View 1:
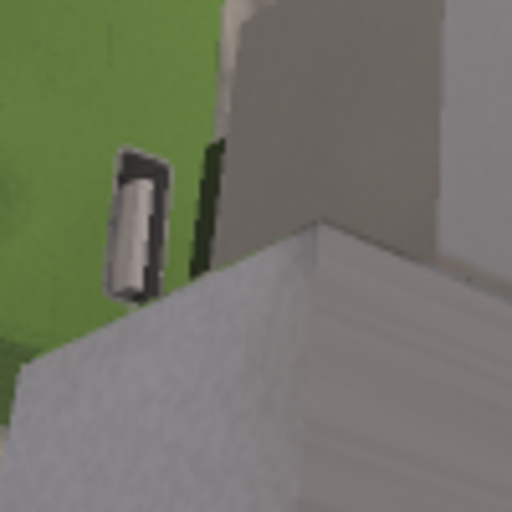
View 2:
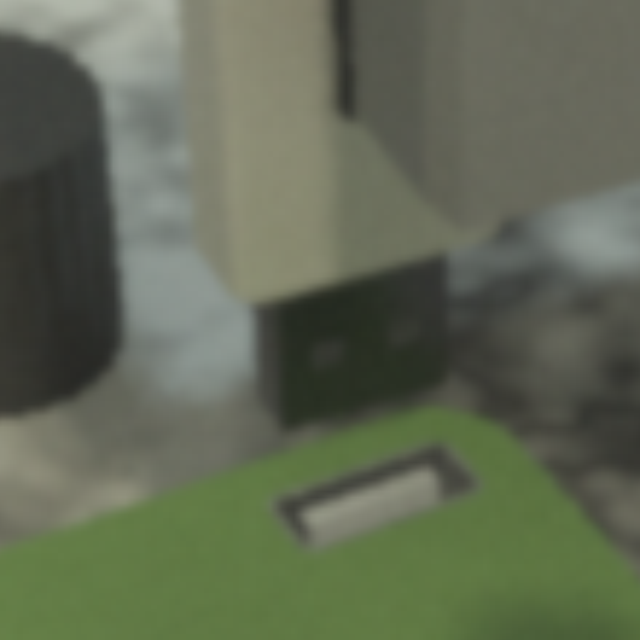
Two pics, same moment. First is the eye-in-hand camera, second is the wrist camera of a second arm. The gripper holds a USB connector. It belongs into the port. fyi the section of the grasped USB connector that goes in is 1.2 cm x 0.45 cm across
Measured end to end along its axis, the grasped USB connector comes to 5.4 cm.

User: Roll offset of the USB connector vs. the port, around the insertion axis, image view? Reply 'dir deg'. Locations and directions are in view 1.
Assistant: cw 3

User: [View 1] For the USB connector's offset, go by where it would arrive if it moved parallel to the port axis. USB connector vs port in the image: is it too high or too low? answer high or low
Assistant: low

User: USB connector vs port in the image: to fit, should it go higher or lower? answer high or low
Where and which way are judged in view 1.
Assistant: high

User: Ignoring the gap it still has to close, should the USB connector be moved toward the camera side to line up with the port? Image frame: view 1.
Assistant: Yes
